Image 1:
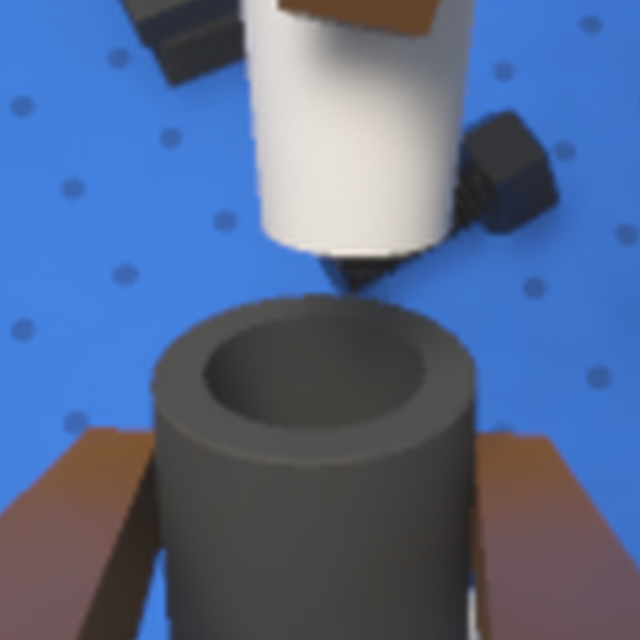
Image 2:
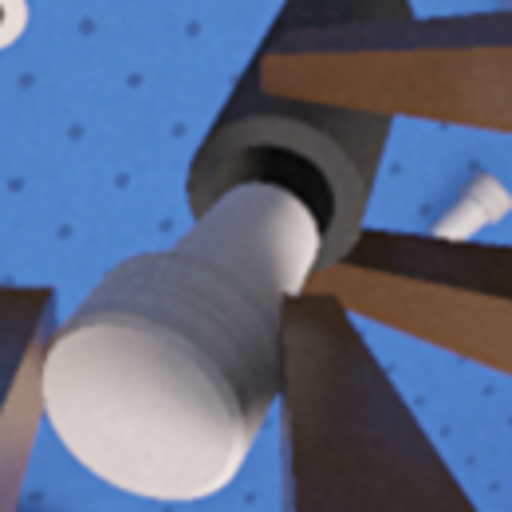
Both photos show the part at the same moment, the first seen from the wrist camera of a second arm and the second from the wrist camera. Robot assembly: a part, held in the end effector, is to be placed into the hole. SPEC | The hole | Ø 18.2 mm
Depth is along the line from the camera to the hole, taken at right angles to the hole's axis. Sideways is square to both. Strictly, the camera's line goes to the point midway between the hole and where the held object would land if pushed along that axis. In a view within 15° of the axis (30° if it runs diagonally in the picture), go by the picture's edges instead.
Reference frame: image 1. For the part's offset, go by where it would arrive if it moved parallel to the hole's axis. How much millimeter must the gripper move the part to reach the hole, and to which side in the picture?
3.4 mm to the left

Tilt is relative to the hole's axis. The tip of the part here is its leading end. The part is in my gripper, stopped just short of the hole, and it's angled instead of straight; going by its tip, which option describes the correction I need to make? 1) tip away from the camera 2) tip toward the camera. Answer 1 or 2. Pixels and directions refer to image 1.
1

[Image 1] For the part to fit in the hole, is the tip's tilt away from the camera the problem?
No

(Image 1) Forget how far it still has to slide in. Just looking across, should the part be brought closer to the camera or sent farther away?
farther away

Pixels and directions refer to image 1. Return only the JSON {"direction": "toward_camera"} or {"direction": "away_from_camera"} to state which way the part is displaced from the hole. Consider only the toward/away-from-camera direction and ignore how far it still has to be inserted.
{"direction": "toward_camera"}

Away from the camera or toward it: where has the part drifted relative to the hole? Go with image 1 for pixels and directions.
Toward it
